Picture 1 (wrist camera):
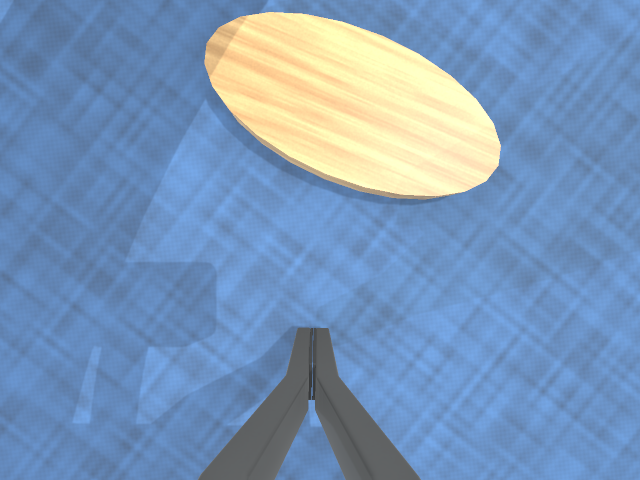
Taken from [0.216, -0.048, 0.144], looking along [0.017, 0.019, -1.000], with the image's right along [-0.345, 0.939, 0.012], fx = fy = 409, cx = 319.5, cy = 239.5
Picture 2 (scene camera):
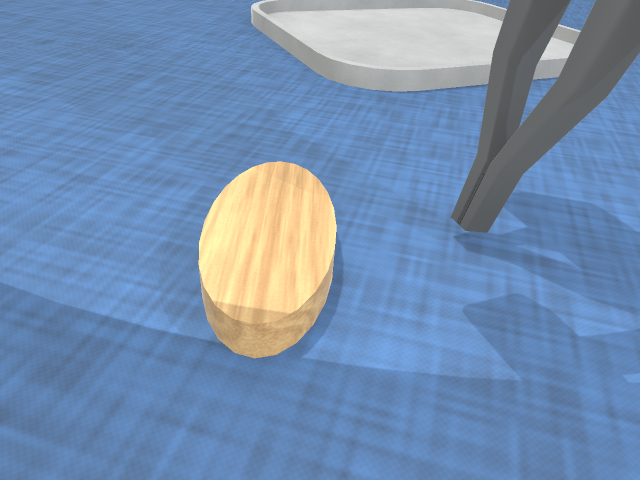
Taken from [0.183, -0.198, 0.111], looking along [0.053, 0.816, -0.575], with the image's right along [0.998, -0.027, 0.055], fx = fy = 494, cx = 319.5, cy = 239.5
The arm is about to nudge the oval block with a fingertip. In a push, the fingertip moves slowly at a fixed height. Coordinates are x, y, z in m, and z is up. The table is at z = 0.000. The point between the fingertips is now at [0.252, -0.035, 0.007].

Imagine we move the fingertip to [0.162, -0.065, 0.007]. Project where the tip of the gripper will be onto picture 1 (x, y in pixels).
[323, 59]

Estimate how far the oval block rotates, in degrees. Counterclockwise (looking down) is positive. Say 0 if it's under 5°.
-36

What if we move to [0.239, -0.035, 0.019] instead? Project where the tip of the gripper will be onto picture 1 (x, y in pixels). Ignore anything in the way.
[327, 313]
